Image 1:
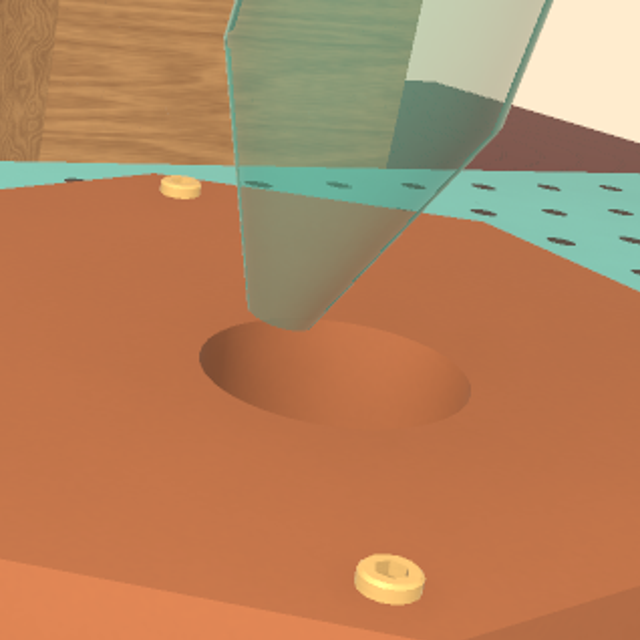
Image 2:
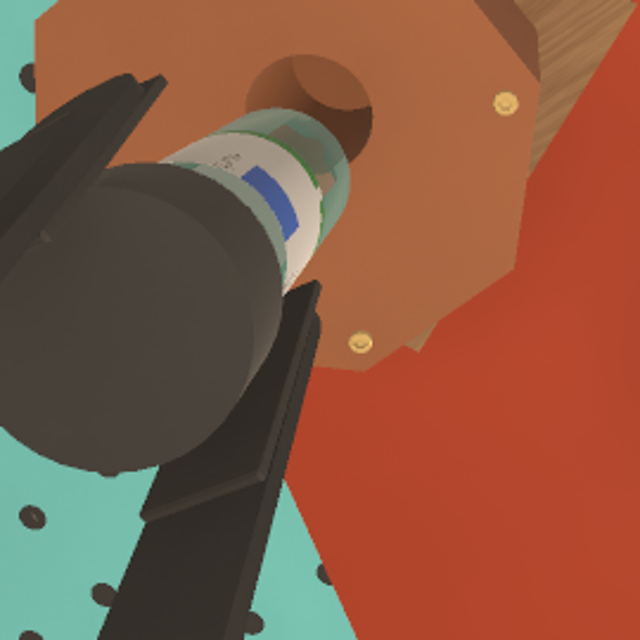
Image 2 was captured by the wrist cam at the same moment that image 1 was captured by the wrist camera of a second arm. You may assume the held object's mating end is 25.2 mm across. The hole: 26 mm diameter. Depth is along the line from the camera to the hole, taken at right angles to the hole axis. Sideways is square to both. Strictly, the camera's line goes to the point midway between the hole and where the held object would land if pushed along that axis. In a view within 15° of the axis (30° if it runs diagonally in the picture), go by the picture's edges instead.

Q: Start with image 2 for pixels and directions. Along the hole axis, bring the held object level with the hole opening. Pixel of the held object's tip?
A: [313, 142]
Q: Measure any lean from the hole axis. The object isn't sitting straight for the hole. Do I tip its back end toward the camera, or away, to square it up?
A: Away
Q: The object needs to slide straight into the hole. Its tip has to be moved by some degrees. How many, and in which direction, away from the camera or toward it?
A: 9 degrees, toward the camera.
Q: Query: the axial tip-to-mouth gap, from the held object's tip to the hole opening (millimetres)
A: 5.1
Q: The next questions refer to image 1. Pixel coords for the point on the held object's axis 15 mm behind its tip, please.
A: [333, 163]
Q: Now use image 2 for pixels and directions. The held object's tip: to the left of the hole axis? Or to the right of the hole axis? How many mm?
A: 3.7 mm right
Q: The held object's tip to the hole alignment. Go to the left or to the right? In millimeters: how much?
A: 3.7 mm left
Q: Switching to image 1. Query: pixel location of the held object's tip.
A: [279, 315]
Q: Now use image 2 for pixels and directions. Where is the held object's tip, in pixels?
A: [308, 152]
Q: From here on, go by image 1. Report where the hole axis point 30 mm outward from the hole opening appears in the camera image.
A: [388, 49]
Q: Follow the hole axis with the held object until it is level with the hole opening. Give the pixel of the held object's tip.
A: [272, 365]
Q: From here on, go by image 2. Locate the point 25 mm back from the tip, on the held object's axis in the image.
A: [274, 182]
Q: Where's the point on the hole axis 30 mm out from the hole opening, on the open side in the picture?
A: [269, 176]
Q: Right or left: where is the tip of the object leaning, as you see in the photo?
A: right
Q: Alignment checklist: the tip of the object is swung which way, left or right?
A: right
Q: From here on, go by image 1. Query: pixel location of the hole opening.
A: [334, 370]
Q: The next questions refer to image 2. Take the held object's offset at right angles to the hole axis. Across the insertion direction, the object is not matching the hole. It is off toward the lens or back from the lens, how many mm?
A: Back from the lens, 4.6 mm.
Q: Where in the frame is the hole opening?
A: [308, 115]
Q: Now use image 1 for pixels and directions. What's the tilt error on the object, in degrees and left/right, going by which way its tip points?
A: 11° left
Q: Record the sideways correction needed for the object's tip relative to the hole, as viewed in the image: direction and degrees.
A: Right, 11°
